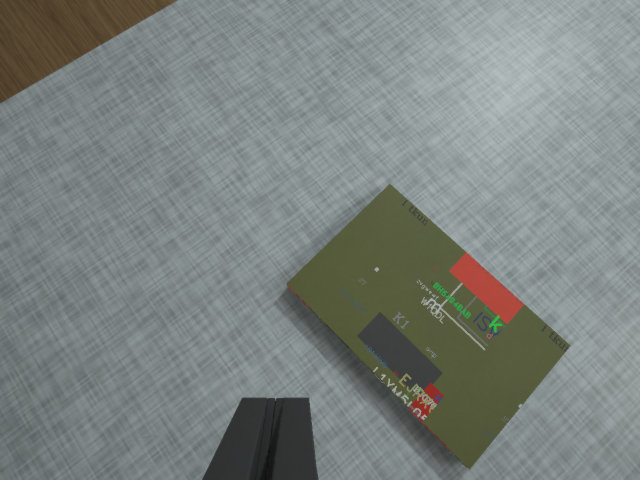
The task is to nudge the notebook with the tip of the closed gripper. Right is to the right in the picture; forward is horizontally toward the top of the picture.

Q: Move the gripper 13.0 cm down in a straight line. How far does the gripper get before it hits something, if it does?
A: All the way
